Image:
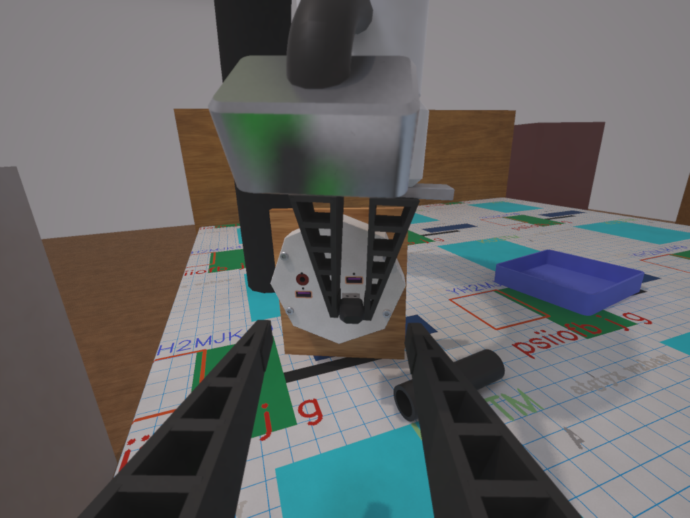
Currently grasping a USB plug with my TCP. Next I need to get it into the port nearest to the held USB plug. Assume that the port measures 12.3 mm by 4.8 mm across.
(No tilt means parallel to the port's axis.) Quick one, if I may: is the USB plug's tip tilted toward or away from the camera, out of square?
Away
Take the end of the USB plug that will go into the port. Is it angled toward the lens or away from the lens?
Away from the lens
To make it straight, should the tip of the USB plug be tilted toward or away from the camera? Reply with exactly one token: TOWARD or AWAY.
TOWARD
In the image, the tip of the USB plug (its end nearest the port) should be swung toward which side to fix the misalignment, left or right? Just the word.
right
